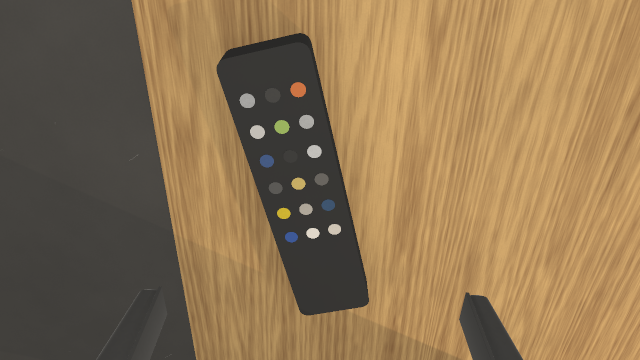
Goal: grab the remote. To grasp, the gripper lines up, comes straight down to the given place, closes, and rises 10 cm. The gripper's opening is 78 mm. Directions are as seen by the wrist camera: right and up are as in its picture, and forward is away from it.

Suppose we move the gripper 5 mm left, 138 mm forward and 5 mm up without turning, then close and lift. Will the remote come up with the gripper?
Yes
